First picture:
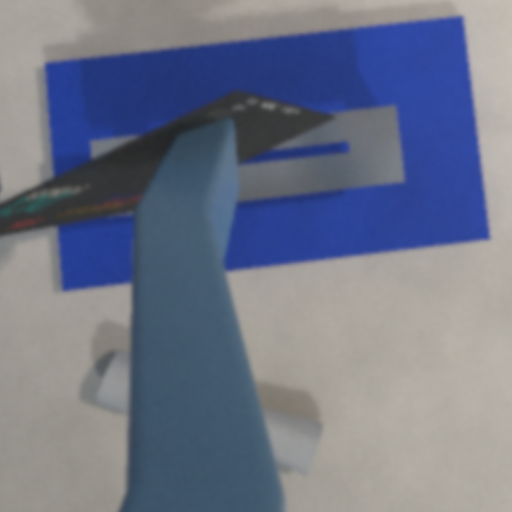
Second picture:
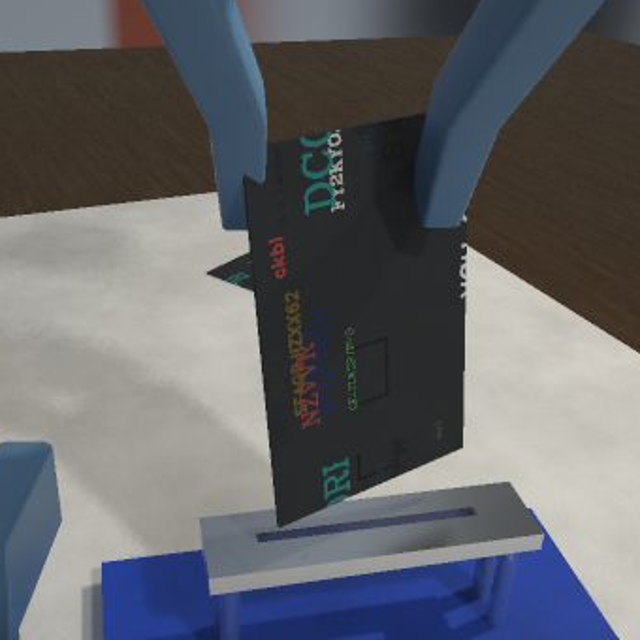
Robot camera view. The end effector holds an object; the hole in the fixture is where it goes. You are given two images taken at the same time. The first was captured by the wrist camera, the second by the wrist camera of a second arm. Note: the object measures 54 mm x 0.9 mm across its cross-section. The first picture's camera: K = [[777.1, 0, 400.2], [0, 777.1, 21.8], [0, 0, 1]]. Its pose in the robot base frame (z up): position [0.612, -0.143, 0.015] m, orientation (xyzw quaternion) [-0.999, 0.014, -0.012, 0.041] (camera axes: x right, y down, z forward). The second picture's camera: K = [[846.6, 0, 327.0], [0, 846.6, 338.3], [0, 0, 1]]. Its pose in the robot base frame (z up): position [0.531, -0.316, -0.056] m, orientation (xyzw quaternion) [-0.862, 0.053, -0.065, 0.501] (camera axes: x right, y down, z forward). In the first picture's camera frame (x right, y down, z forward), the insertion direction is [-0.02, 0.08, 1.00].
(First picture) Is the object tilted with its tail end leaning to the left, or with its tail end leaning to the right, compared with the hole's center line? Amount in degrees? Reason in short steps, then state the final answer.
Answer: Leading end at (239, 162)
50 mm back along its center line: (164, 166)
If it were straight, that would be at (191, 188)
The difference has a component of 27.4 px to the left
At about 5.27 px/mm, that's 27.4 / 5.27 = 5.2 mm
Its tail end leans asin(5.2 / 50) = 6° that way, so its leading end points to the right
Answer: Left, 6°

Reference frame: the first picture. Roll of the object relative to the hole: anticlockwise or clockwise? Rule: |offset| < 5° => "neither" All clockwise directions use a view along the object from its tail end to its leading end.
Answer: Anticlockwise

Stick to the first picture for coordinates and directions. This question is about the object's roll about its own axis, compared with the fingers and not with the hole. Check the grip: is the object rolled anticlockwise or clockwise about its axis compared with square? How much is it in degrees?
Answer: Anticlockwise, 25°

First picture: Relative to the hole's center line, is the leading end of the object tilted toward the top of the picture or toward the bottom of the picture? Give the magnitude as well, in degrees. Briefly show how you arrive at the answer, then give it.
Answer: Leading end at (239, 162)
50 mm back along its center line: (164, 166)
If it were straight, that would be at (191, 188)
The difference has a component of 21.3 px toward the top of the picture
At about 5.31 px/mm, that's 21.3 / 5.31 = 4.0 mm
Its tail end leans asin(4.0 / 50) = 5° that way, so its leading end points toward the bottom of the picture
Answer: Down, 5°
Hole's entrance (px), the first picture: (245, 158)
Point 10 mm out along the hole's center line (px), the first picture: (238, 162)
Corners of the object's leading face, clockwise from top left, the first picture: (148, 204), (329, 117), (330, 120), (149, 207)
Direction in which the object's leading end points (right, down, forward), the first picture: [0.08, 0.16, 0.98]
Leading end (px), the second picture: (375, 485)
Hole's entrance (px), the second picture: (369, 524)
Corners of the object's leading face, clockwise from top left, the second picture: (282, 524), (456, 448), (458, 450), (284, 526)
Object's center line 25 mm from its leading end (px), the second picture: (372, 394)
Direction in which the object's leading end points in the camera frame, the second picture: [0.06, 0.90, 0.43]
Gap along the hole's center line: 12.1 mm
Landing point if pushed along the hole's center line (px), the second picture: (371, 523)
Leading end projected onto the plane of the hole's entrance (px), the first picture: (247, 158)
